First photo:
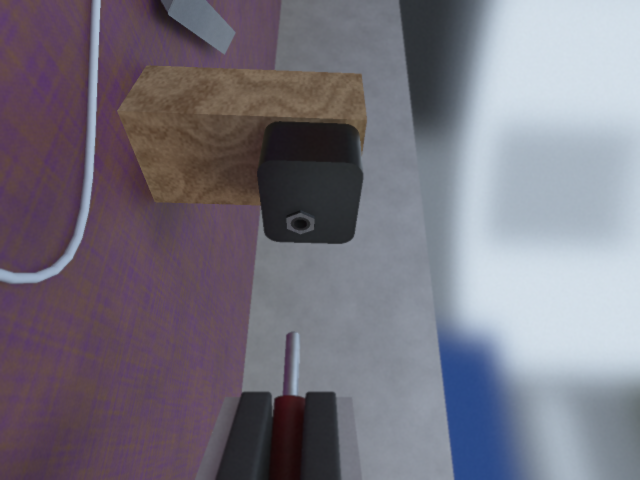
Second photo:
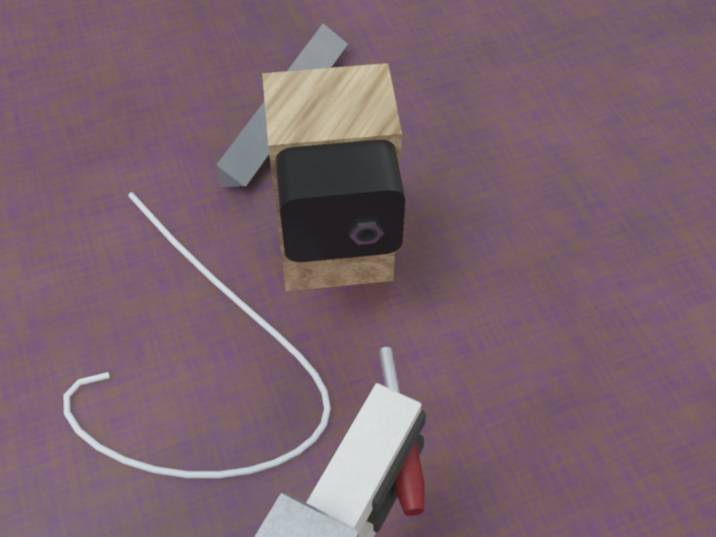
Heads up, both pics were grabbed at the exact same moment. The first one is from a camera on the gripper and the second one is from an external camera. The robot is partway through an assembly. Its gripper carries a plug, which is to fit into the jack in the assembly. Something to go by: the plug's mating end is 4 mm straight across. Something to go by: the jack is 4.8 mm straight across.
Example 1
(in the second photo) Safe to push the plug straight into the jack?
Yes. It's lined up and straight, so guide it straight in.
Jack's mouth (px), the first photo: (300, 223)
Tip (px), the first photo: (293, 333)
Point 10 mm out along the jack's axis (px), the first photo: (299, 245)
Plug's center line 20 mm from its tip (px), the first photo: (289, 408)
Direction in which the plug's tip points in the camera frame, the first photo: [0.00, -0.78, 0.63]
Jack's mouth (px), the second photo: (366, 234)
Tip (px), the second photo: (385, 349)
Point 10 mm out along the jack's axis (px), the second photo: (370, 260)
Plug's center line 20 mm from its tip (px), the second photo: (396, 410)
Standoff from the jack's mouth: 42 mm
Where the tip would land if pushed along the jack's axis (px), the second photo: (367, 235)
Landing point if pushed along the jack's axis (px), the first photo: (299, 224)
